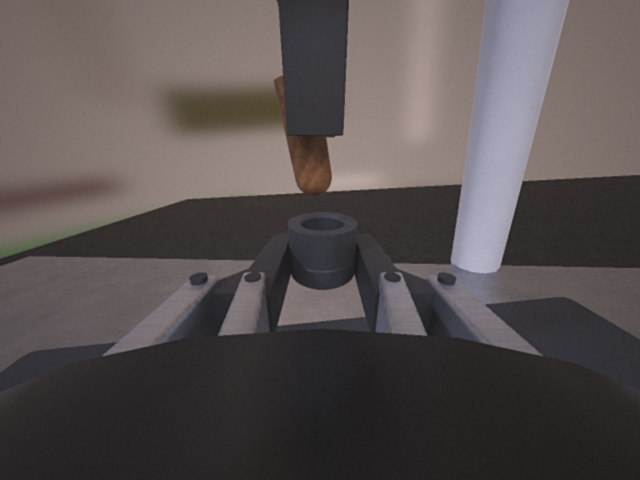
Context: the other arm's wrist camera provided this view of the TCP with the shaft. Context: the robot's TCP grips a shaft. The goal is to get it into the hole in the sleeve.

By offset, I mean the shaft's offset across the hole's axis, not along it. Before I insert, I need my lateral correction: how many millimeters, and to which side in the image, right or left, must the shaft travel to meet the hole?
2 mm, right
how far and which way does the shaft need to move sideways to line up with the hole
2 mm right
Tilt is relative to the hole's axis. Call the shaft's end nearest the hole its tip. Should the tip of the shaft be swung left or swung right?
It should be swung left.
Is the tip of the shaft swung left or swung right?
It's swung right.
